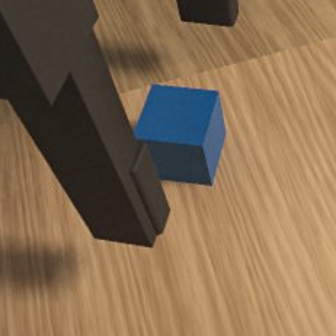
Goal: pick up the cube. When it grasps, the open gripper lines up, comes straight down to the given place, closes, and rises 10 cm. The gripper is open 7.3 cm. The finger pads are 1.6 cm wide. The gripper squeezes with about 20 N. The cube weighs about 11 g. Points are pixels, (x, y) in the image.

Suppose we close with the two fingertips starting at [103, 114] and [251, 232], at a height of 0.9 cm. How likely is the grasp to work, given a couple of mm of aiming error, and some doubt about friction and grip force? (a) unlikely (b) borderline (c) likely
b
